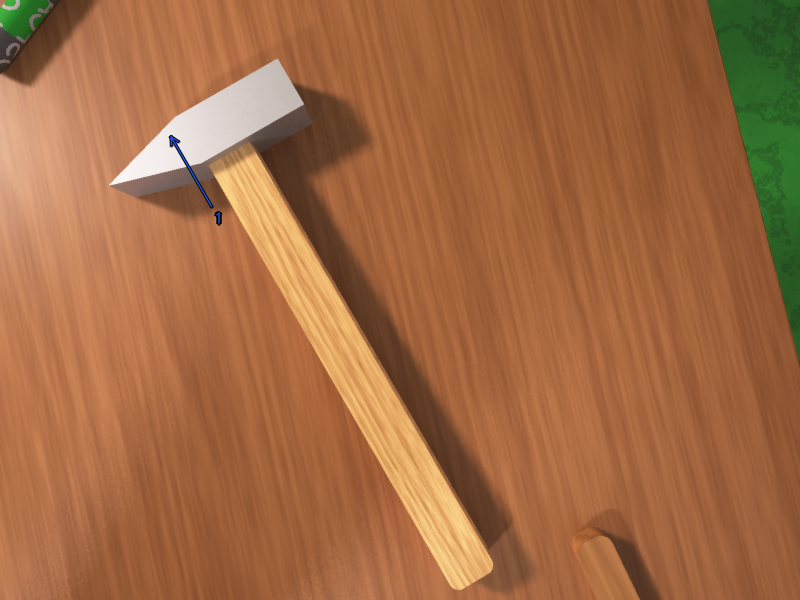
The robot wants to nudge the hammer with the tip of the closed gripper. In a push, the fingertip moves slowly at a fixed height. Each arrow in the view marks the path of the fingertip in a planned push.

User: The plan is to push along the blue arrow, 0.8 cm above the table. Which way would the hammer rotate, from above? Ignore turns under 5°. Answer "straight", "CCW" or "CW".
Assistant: CW
